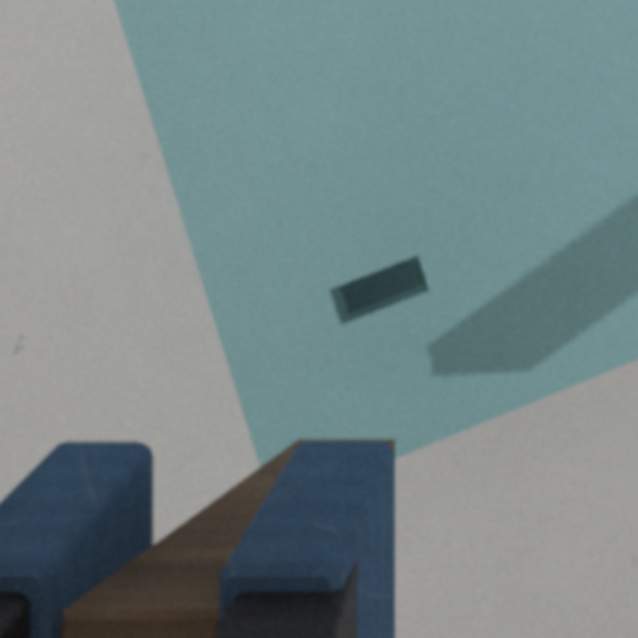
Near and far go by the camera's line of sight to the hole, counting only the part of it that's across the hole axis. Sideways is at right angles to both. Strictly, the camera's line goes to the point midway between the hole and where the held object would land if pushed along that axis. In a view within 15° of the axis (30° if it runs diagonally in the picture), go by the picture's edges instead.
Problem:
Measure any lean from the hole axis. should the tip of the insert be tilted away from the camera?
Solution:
no
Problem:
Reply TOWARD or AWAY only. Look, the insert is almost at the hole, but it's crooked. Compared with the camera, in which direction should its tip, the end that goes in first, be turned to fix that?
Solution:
TOWARD
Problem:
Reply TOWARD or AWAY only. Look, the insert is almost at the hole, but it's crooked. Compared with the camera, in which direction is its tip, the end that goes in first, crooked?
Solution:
AWAY
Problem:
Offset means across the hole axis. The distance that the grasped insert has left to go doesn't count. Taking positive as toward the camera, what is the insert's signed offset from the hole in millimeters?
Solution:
-13 mm
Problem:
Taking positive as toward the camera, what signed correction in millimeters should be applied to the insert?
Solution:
+13 mm
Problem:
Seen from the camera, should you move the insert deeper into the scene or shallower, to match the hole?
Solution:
Shallower
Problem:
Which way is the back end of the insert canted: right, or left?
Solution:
It's canted left.
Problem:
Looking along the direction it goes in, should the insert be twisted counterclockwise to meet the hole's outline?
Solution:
Yes.
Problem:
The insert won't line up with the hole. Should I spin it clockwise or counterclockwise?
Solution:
Spin it 20° counterclockwise.
